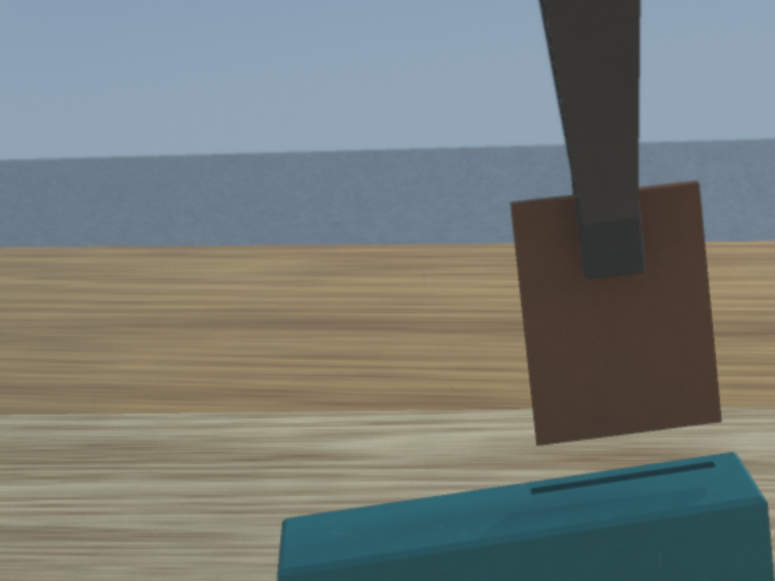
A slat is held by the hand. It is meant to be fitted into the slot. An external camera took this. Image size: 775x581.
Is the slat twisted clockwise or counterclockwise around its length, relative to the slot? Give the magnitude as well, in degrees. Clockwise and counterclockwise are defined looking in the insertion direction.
clockwise, 3°
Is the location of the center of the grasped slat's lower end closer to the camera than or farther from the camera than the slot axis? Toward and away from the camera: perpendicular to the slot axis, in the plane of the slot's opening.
closer
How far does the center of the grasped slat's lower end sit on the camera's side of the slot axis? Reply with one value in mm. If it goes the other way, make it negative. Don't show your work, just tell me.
+3.9
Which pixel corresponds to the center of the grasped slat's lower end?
(629, 432)
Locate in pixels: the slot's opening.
(623, 477)
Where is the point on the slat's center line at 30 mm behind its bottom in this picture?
(614, 292)
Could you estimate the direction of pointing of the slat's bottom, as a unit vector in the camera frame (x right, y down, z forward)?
[0.09, 0.99, 0.14]
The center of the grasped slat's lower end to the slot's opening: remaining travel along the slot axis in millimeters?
11.1 mm
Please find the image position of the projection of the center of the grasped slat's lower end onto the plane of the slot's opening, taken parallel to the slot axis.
(634, 483)
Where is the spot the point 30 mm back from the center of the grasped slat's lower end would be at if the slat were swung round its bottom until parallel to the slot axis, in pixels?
(615, 292)
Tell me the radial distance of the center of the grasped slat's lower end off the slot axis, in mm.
4.5 mm
